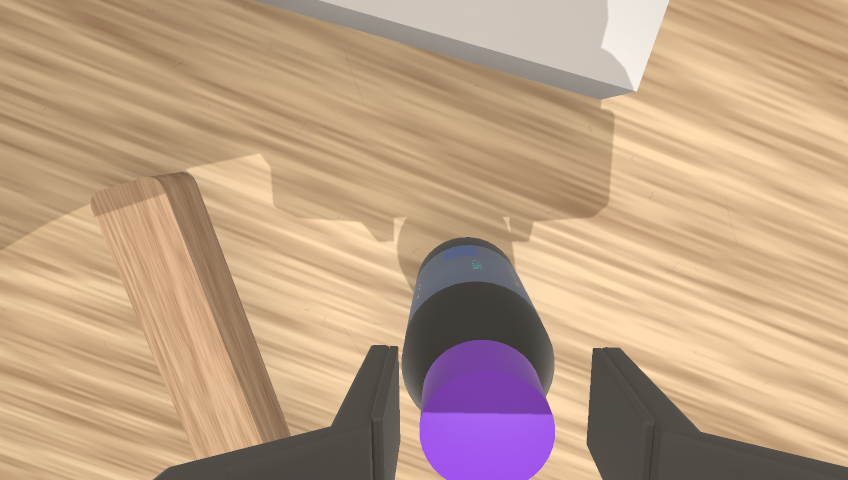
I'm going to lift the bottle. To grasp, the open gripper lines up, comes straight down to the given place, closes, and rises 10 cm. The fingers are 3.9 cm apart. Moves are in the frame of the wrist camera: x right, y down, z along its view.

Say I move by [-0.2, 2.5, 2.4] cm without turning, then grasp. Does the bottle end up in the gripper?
No.
